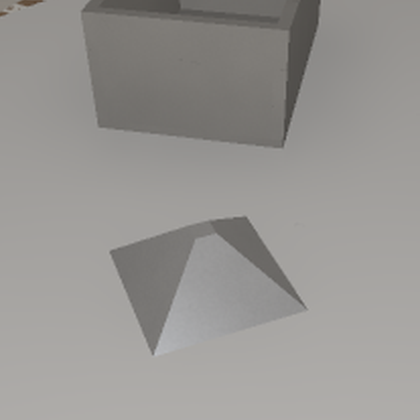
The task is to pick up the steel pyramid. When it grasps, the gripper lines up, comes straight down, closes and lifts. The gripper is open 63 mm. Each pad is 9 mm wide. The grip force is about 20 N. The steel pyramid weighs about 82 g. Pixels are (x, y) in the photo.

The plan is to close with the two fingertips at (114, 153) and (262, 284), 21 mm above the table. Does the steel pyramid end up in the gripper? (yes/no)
no
